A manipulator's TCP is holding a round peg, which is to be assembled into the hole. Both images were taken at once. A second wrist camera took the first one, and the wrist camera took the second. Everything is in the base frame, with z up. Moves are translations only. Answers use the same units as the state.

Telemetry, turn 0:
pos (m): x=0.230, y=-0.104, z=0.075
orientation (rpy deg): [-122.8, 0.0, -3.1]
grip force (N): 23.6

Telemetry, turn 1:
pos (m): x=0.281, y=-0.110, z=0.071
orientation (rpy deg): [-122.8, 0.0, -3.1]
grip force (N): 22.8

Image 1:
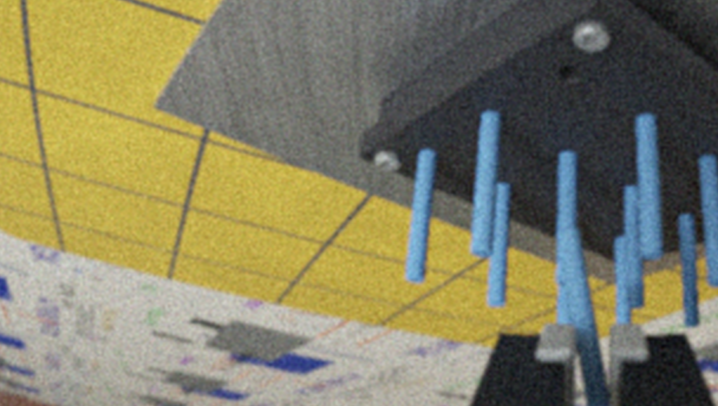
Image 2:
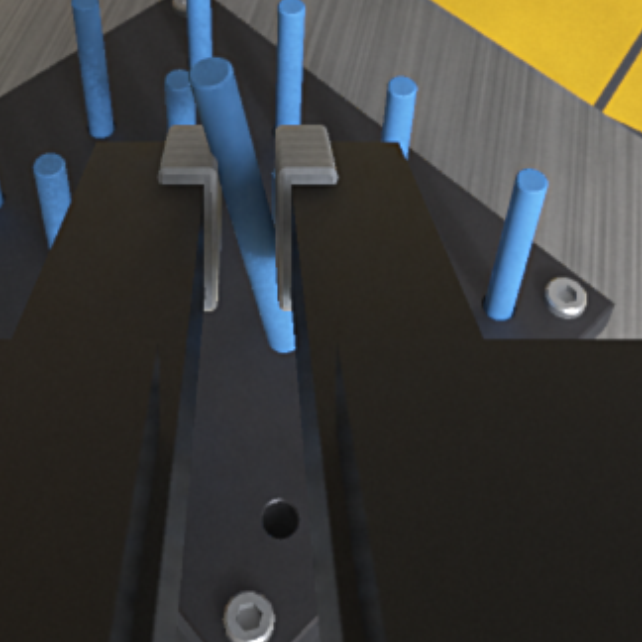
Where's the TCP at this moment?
x=0.281, y=-0.110, z=0.071
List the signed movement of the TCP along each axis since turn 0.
x=0.051, y=-0.006, z=-0.004
